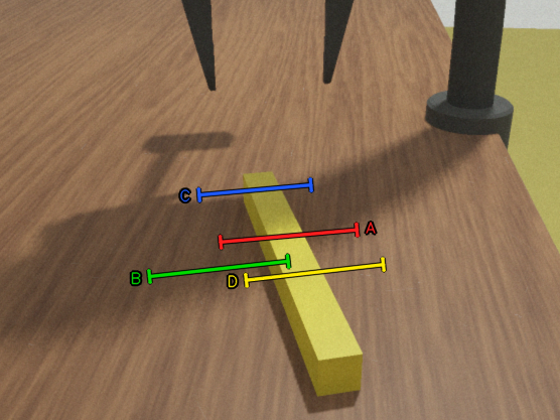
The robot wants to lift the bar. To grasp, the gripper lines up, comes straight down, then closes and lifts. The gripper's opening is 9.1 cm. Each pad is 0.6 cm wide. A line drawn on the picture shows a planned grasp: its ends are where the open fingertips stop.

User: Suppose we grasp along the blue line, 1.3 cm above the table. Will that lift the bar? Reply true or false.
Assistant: true
